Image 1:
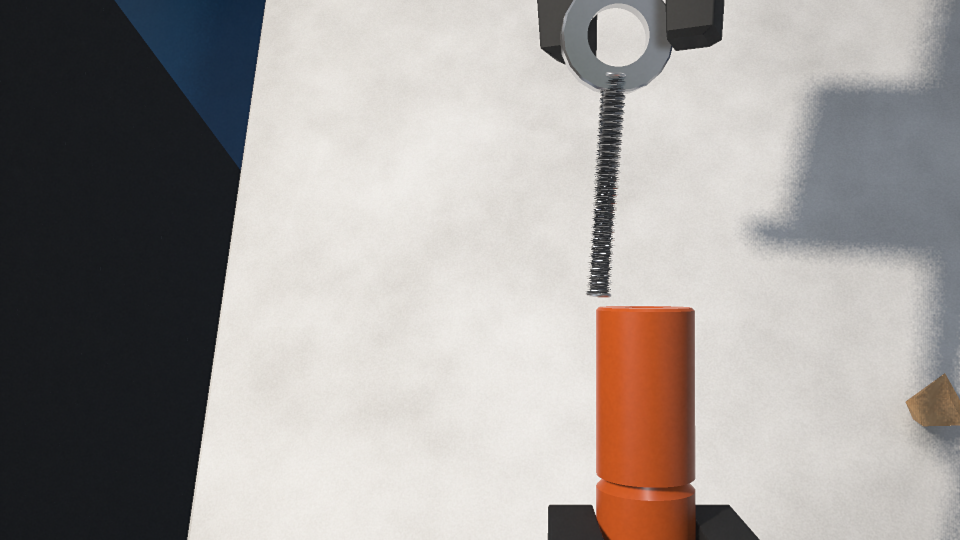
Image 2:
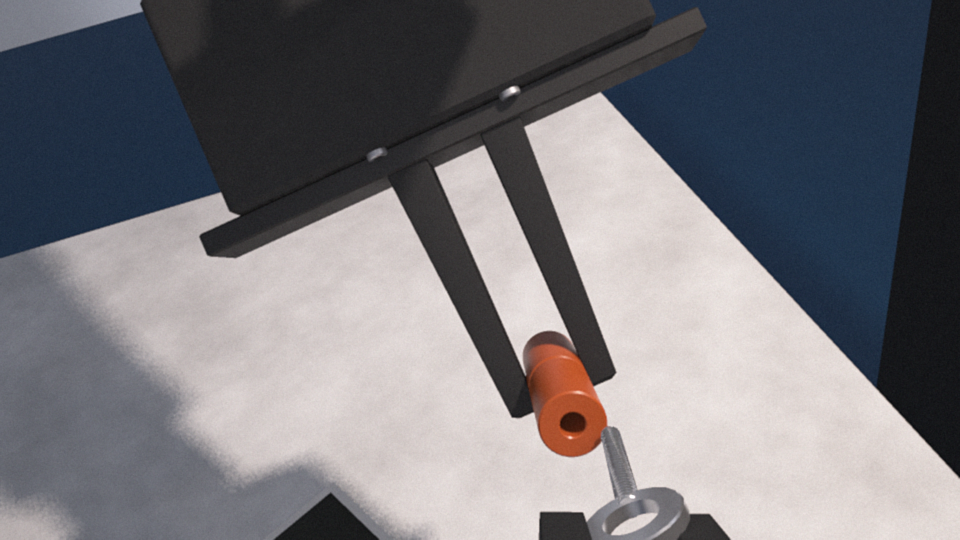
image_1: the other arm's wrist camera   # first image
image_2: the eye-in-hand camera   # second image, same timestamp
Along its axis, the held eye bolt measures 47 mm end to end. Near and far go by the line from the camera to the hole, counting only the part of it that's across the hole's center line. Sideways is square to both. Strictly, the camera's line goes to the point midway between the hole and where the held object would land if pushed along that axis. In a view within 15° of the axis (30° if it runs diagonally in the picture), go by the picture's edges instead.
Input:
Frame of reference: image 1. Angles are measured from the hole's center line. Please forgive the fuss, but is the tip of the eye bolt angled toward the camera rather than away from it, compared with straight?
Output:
No
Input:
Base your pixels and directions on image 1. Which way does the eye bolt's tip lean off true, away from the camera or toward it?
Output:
Away
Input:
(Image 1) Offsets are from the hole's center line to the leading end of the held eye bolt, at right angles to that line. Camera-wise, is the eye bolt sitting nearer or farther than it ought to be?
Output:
farther
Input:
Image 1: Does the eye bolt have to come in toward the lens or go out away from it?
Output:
in
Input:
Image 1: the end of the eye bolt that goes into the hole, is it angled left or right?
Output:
left
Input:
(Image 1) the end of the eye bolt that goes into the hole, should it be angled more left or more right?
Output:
right
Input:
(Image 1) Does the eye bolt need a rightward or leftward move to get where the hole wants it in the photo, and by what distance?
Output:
Rightward, 7 mm
